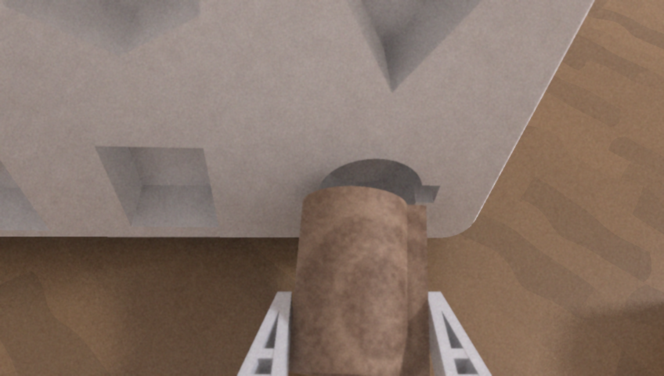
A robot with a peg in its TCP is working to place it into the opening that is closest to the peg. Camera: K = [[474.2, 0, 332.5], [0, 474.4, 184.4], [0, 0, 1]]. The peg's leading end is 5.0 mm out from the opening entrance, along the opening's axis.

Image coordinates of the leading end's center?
(354, 206)
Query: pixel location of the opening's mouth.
(369, 193)
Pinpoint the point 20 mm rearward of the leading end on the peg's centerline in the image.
(351, 267)
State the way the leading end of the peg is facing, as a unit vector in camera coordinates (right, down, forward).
[0.06, -0.92, 0.39]
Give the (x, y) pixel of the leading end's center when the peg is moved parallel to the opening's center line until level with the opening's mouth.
(353, 194)
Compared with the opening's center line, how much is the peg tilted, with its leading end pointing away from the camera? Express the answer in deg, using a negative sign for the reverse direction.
-15
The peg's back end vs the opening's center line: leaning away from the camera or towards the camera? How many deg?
15° away
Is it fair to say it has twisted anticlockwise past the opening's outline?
Yes
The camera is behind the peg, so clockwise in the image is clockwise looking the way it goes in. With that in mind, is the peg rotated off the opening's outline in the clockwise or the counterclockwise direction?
It's rotated off in the counterclockwise direction.
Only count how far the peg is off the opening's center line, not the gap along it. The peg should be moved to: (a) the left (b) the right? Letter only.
b
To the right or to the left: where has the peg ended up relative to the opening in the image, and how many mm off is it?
To the left, 5 mm
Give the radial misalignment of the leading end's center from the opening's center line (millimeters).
5
